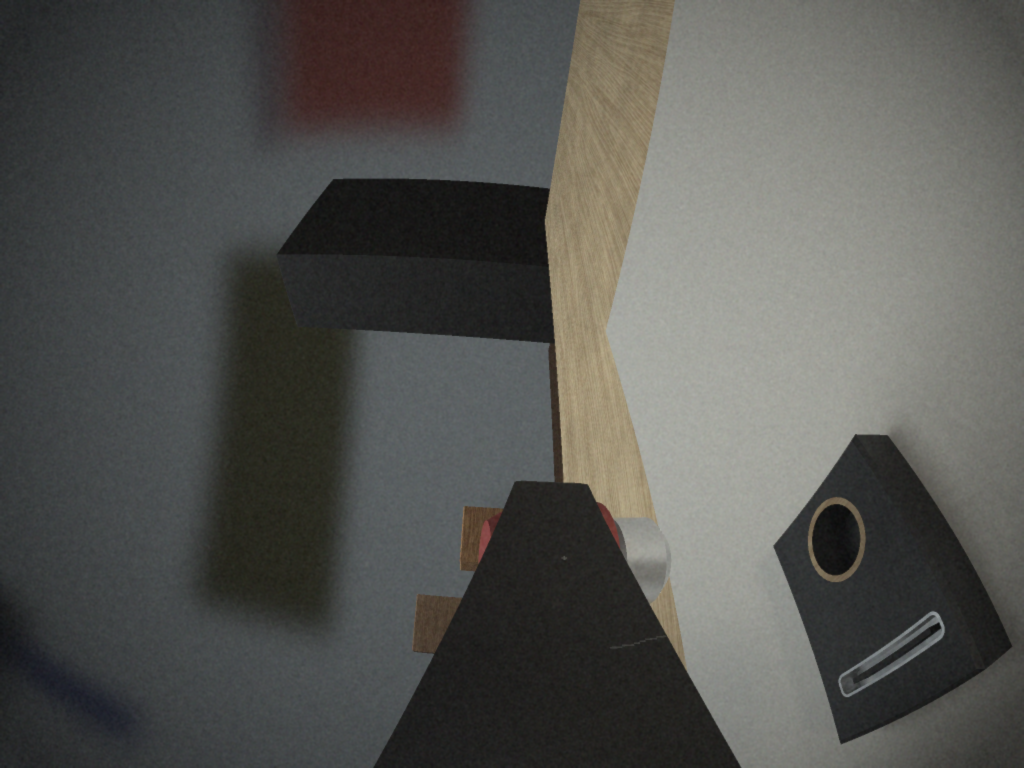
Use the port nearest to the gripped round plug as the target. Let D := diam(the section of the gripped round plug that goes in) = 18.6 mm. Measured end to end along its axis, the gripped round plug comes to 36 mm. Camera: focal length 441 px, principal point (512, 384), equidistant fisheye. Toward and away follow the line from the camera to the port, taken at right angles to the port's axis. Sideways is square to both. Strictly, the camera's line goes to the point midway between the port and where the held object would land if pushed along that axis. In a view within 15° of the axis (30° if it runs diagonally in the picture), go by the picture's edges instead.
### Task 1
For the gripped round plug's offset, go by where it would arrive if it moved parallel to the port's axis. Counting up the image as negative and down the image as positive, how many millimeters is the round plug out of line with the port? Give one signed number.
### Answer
+0.6 mm

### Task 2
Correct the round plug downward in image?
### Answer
No

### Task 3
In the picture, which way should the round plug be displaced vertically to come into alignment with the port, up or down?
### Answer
Up

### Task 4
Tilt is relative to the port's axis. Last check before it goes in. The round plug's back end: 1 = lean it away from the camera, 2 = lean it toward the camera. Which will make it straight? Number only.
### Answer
1

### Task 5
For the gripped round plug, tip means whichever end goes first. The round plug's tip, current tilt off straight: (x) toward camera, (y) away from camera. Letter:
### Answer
y
